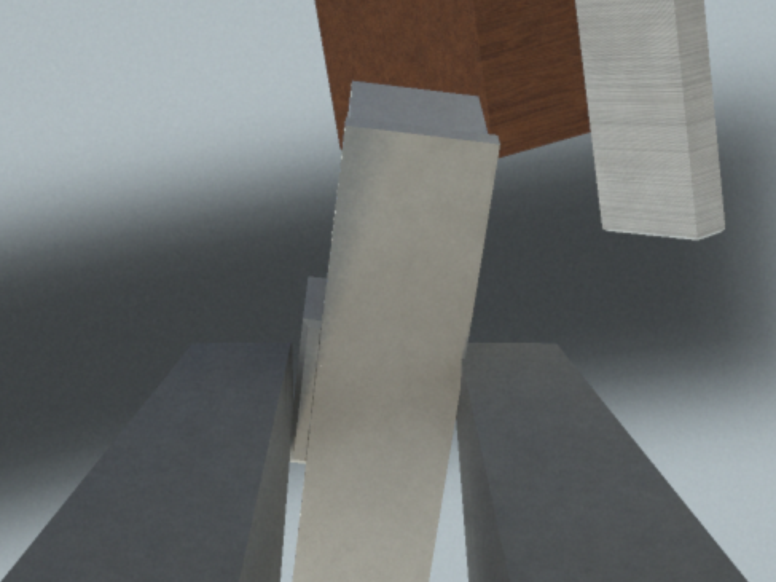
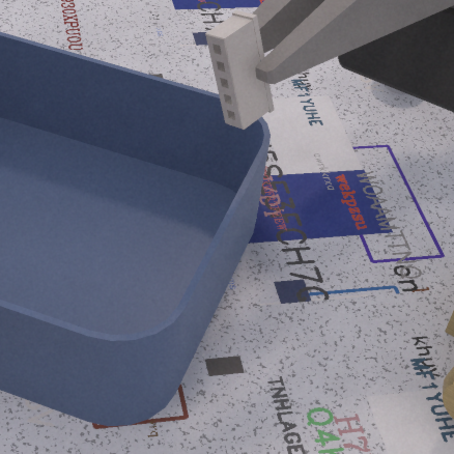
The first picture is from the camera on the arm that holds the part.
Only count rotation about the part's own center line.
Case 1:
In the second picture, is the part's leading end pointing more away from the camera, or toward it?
toward
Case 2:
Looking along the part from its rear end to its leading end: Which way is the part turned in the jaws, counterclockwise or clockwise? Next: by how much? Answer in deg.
clockwise, 7 deg
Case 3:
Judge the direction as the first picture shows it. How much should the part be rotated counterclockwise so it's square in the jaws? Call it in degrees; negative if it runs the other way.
7
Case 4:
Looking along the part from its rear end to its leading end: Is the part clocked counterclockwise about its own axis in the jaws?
no
